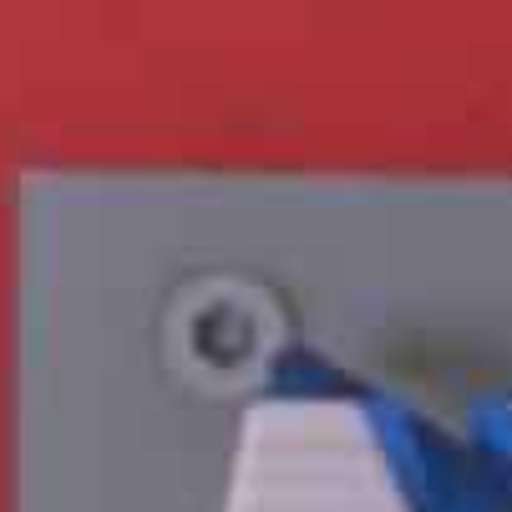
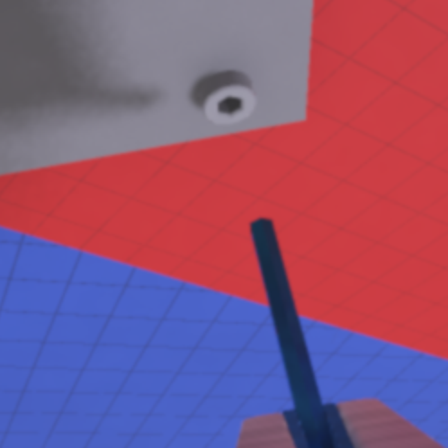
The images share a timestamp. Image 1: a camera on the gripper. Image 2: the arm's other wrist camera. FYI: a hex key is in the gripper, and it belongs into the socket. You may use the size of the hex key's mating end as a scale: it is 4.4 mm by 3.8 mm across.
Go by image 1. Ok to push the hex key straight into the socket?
Yes. It's lined up and straight, so slide it straight in.

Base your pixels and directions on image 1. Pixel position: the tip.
(295, 374)

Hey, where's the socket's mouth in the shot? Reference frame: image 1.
(226, 336)

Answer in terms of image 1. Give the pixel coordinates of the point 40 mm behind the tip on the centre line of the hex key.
(457, 484)

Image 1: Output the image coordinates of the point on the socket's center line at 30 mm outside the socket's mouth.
(303, 378)

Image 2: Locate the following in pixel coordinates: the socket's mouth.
(229, 106)

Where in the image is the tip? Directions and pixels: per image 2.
(260, 224)

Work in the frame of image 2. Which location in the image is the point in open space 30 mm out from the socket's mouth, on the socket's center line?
(263, 235)

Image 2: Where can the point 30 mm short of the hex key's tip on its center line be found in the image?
(302, 382)

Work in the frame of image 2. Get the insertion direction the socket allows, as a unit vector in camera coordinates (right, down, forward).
[-0.10, -0.81, 0.57]

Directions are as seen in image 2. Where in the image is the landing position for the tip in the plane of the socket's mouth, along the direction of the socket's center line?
(229, 106)

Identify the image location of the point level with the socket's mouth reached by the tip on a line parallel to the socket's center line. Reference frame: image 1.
(226, 336)
